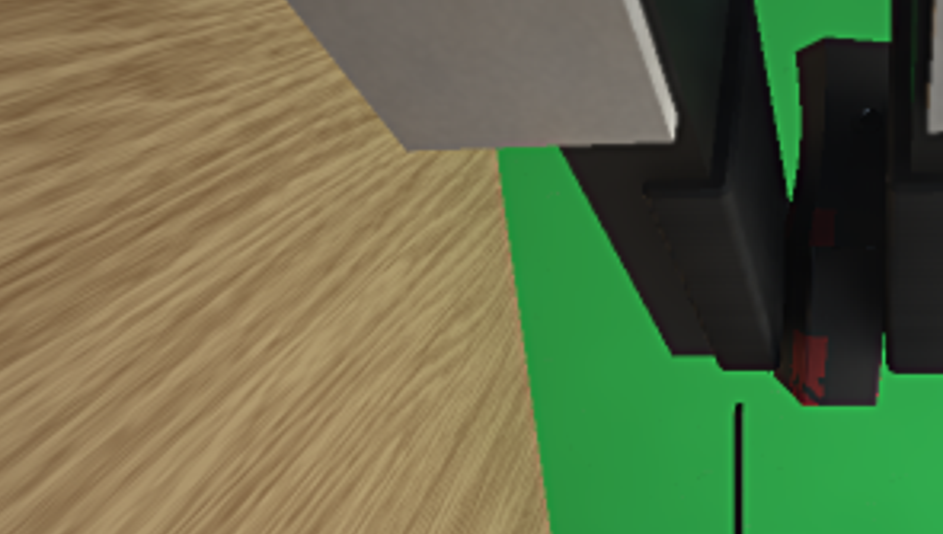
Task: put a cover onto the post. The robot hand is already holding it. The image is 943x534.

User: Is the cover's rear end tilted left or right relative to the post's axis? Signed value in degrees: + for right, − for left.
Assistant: +4

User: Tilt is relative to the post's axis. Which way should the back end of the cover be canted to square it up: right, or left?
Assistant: It should be canted left.

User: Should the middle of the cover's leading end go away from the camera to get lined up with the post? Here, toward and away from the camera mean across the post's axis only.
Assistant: no

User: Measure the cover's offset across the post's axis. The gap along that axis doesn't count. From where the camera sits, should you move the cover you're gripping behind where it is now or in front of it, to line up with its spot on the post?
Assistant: In front

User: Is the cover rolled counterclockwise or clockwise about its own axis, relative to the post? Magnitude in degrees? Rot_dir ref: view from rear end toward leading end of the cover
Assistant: counterclockwise, 13 degrees

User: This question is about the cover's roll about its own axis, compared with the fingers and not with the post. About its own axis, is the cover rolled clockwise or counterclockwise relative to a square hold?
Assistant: counterclockwise
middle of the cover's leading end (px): [822, 391]
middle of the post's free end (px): [738, 408]
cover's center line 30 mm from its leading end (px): [845, 133]
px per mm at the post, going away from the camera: 2.3

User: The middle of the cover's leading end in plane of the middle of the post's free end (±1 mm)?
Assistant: yes
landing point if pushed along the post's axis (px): [822, 395]
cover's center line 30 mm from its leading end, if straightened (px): [828, 132]
